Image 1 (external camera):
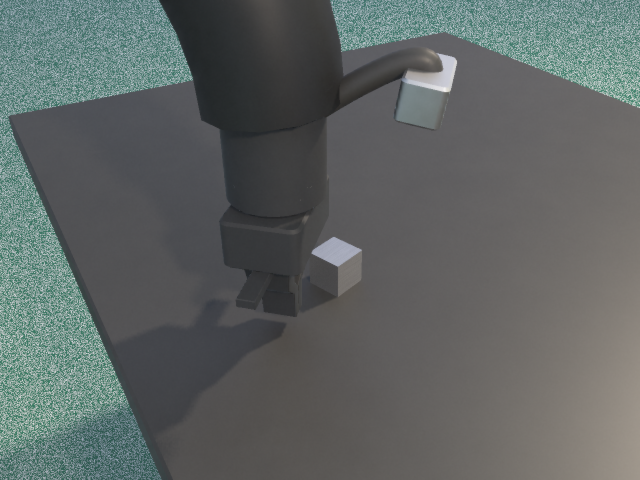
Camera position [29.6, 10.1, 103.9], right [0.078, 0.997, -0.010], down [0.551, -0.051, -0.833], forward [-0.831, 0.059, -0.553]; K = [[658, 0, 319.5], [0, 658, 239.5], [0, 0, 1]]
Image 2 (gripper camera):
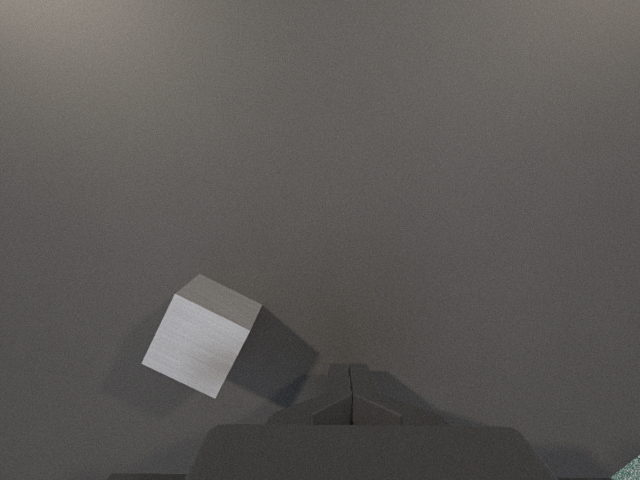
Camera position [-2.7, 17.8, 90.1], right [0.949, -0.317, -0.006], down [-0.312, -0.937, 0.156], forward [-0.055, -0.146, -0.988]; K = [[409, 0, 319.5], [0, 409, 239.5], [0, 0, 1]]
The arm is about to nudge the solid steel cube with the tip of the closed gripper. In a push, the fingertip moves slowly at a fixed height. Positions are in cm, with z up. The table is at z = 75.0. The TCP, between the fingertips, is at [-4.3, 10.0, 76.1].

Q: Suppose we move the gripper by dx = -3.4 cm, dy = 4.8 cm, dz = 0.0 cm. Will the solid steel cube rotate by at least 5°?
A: Yes.
